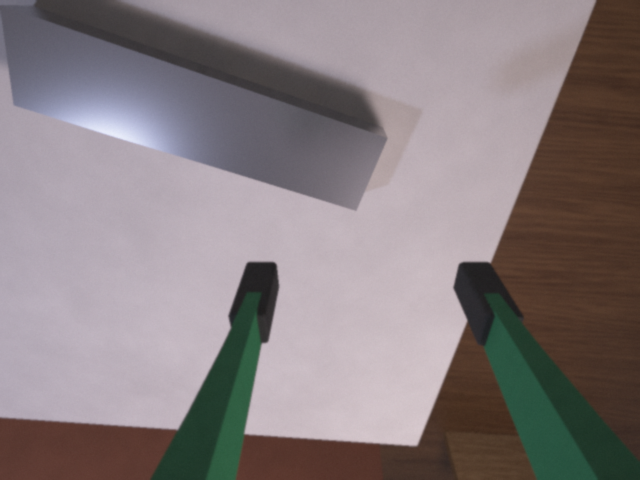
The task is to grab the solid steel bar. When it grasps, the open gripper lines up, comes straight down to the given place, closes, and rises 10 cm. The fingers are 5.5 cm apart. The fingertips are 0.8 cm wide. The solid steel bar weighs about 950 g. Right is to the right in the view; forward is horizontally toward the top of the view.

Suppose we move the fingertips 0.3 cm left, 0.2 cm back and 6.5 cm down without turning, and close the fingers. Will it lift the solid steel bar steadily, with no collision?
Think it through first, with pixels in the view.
Open fingertips: (291, 192) and (408, 192)
Their height above the table: 2.8 cm
Way in: clear.
Between the pads: nothing. They close 1.0 cm short of it.
Answer: No.
